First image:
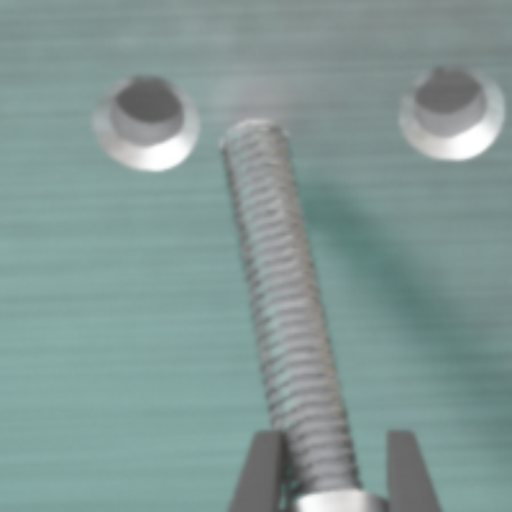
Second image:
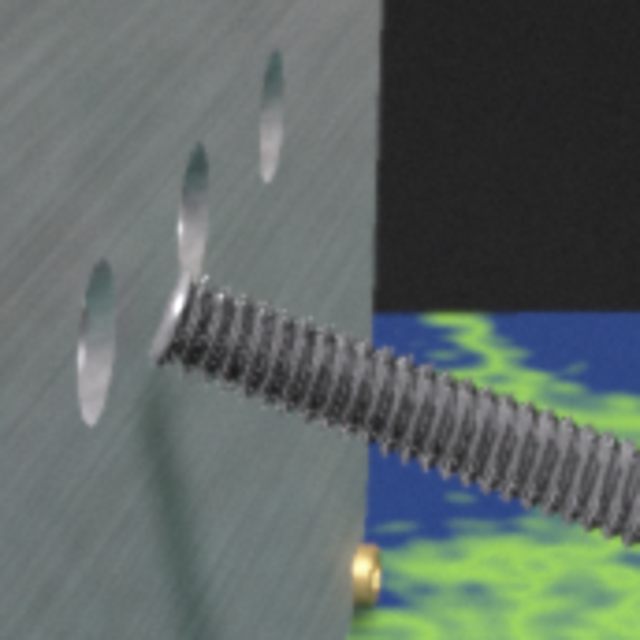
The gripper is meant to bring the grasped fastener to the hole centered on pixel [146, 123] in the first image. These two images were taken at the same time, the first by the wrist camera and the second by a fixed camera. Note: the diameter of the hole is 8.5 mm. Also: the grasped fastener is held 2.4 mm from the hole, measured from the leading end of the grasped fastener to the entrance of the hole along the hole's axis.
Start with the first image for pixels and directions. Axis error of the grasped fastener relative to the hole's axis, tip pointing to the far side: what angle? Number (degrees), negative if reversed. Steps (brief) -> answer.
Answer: Tip at (254, 142)
30 mm back along its center line: (297, 363)
If it were straight, that would be at (251, 294)
The difference has a component of 78.7 px to the far side
At about 8.26 px/mm, that's 78.7 / 8.26 = 9.5 mm
Its back end leans asin(9.5 / 30) = 18° that way, so its tip points to the near side
=> -18
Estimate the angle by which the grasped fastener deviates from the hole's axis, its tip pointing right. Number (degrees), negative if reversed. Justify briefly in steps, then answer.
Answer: Tip at (254, 142)
30 mm back along its center line: (297, 363)
If it were straight, that would be at (251, 294)
The difference has a component of 54.5 px right
At about 10.14 px/mm, that's 54.5 / 10.14 = 5.4 mm
Its back end leans asin(5.4 / 30) = 10° that way, so its tip points left
=> -10
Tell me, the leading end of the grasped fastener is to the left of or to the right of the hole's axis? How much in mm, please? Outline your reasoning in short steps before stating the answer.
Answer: Tip at (254, 142), hole at (146, 123)
Gap along the axis ≈ 2.4 mm
Pushed straight in, it lands at (254, 131)
Its miss has a component of 108.4 px right
Scale that way ≈ 8.9 px/mm
Offset = 108.4 / 8.9 = 12.2 mm
=> 12.2 mm right
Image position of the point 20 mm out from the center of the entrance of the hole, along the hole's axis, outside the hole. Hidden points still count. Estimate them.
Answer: (133, 216)
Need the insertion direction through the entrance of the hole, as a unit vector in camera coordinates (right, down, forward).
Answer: [-0.03, -0.55, 0.84]
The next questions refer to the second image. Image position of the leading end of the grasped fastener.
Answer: (165, 316)
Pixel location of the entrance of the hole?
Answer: (97, 341)
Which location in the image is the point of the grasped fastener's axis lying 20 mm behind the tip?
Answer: (416, 412)
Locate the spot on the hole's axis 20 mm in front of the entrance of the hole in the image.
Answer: (374, 364)
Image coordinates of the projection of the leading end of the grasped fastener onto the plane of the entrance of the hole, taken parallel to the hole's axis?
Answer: (133, 314)
